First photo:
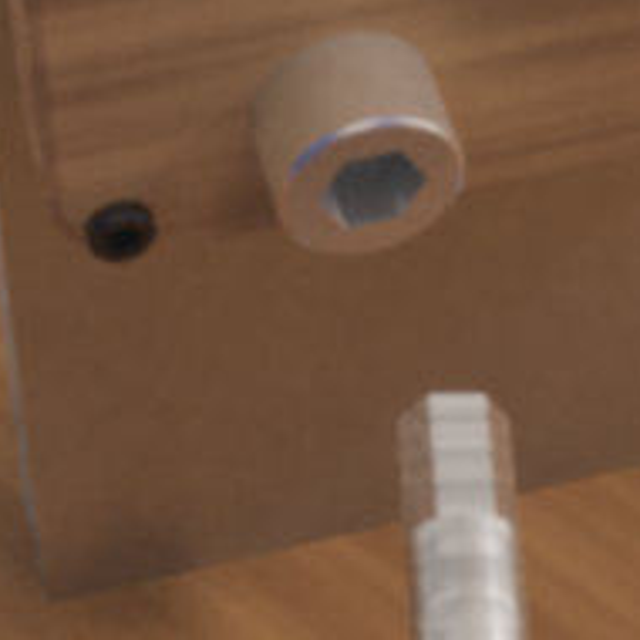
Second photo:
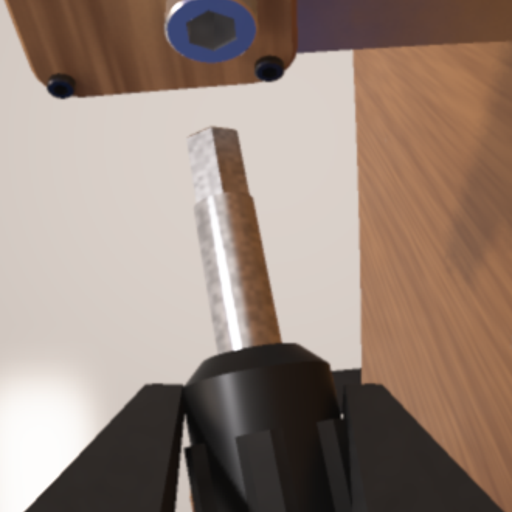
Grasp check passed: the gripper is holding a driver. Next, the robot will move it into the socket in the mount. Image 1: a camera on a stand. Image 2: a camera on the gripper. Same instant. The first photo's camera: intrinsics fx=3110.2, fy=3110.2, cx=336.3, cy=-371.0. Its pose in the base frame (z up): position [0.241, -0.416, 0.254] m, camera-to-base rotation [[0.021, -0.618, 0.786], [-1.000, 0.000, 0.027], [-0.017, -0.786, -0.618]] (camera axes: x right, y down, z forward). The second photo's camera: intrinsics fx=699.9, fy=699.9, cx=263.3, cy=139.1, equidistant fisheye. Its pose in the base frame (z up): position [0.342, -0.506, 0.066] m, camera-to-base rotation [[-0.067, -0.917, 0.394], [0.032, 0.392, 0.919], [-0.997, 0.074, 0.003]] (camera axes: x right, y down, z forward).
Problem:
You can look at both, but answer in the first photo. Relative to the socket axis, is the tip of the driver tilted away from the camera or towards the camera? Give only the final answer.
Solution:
Towards
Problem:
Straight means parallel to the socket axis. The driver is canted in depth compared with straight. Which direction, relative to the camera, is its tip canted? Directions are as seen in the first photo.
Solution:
Toward the camera
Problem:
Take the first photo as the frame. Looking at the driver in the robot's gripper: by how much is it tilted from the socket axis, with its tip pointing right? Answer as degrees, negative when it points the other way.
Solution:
13
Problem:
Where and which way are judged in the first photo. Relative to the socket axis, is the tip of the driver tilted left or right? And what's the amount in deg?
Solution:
13° right
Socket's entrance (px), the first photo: (372, 190)
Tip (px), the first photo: (452, 414)
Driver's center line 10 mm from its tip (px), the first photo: (462, 543)
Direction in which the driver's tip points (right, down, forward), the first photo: [-0.04, -0.71, 0.70]
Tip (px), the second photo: (211, 138)
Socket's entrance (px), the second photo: (211, 31)
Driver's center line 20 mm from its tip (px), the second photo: (236, 277)
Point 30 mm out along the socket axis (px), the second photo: (212, 186)
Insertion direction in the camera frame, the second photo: [-0.06, -0.77, 0.63]
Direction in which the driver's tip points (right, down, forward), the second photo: [-0.19, -0.87, 0.45]
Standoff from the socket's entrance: 21.8 mm
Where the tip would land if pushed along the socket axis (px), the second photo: (211, 31)
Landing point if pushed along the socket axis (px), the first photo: (371, 189)
